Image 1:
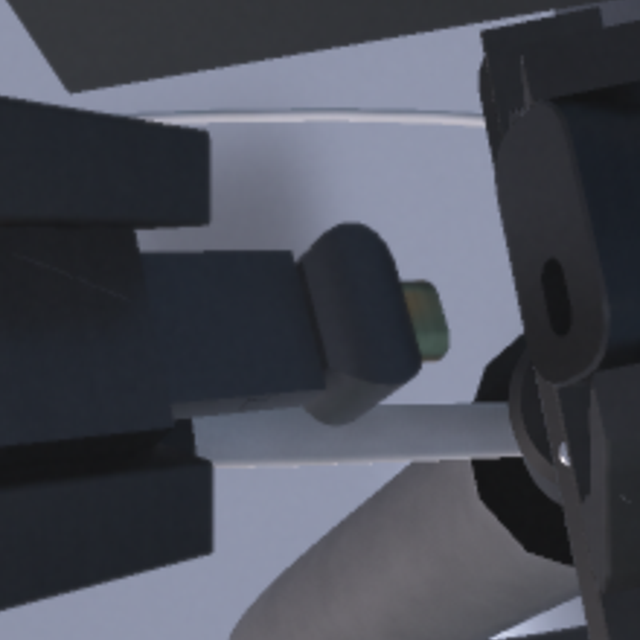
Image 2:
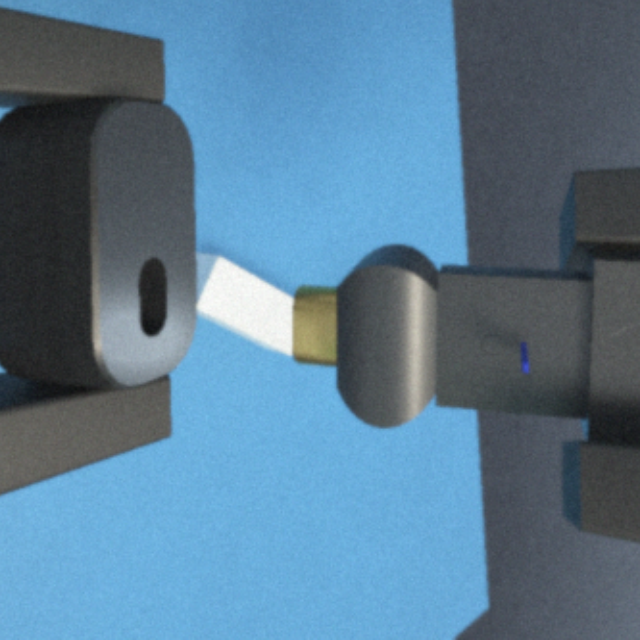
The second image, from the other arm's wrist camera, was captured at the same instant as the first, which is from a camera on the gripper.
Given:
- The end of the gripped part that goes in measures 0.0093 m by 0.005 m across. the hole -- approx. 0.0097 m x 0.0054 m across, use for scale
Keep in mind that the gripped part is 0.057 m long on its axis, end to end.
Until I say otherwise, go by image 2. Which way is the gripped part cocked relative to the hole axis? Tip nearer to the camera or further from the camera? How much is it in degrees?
nearer, 10.9°
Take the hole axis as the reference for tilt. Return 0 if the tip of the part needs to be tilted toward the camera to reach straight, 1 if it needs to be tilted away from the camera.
1
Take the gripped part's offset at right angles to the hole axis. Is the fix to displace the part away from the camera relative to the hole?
No
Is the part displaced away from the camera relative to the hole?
Yes
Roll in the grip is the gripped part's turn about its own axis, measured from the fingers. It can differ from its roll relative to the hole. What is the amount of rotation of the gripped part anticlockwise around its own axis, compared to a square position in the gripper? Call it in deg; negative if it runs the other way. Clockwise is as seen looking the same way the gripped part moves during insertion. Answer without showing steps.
26.1
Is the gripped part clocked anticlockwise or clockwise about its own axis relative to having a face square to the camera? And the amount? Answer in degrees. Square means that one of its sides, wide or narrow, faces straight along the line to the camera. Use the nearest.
anticlockwise, 18.0°
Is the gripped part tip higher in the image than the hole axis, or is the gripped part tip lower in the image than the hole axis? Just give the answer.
lower
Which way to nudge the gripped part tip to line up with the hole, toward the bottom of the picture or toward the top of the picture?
up
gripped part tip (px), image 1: (432, 320)
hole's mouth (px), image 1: (556, 296)
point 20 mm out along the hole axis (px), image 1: (401, 305)
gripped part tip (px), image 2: (297, 324)
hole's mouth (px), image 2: (153, 297)
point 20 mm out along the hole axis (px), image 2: (302, 304)
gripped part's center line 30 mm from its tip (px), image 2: (566, 342)
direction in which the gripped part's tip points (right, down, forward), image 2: [-0.98, -0.03, 0.19]
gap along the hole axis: 18.0 mm
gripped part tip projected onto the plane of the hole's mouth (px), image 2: (168, 316)
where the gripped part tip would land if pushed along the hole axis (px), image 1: (573, 311)
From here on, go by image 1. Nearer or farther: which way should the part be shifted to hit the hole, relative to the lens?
Farther
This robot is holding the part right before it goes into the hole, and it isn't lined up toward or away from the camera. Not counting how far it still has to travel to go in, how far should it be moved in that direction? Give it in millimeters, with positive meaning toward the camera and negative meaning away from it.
-3.6 mm
